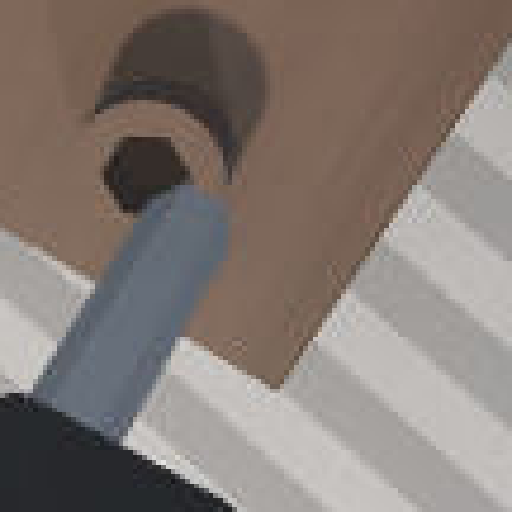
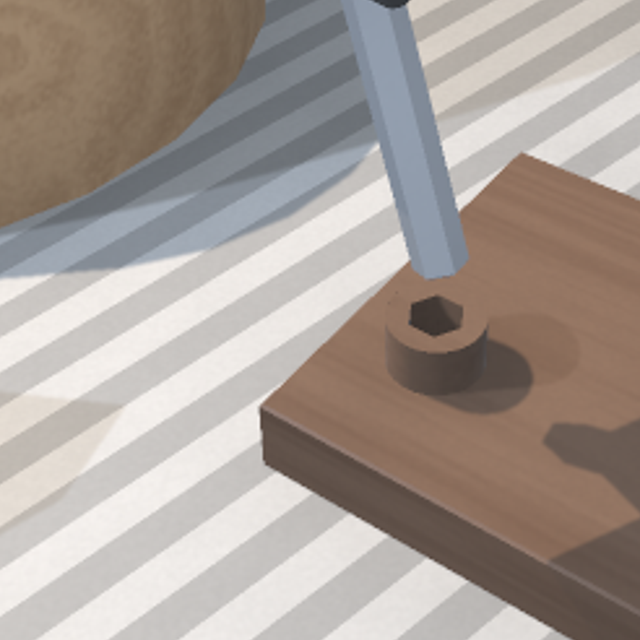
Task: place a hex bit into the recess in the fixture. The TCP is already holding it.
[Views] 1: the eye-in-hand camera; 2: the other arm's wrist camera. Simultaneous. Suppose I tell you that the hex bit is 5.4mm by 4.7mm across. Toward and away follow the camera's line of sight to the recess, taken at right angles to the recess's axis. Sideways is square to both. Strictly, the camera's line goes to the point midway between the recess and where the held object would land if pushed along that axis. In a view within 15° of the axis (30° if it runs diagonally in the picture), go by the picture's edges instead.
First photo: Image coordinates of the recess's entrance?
x=146, y=176

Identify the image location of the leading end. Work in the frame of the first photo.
x=191, y=219

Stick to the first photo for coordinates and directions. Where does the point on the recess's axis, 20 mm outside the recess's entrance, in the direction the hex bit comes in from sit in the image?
x=94, y=280

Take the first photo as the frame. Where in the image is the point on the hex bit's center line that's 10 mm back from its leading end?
x=138, y=311

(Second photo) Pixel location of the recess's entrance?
x=436, y=315

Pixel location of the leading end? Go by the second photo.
x=441, y=266

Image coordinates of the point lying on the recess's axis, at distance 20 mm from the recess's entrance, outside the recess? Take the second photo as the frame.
x=438, y=156

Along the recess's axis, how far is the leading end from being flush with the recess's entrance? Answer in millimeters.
10.3 mm

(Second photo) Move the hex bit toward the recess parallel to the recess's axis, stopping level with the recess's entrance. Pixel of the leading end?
x=440, y=346

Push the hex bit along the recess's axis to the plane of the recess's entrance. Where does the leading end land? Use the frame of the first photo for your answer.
x=212, y=169

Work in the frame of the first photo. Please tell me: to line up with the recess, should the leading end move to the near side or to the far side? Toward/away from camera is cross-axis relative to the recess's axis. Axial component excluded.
Far side

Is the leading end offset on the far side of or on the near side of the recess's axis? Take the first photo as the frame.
Near side

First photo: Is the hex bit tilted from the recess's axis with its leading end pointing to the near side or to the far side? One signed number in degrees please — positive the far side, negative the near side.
-17.0

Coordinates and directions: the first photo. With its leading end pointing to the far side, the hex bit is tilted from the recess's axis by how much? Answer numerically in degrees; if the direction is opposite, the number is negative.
-17.0

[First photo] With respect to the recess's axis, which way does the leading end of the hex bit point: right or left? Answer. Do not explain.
Right

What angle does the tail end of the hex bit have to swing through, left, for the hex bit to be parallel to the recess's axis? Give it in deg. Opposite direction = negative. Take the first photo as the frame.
-4.2
